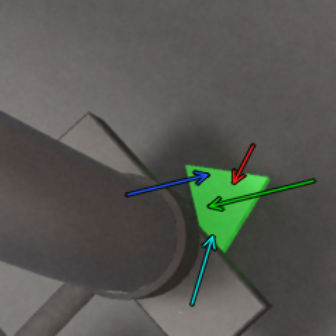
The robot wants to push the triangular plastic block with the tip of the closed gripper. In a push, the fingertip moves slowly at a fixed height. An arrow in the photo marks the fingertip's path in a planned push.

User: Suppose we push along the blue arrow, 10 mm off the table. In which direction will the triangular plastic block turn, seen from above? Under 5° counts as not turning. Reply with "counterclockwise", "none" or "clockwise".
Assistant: clockwise
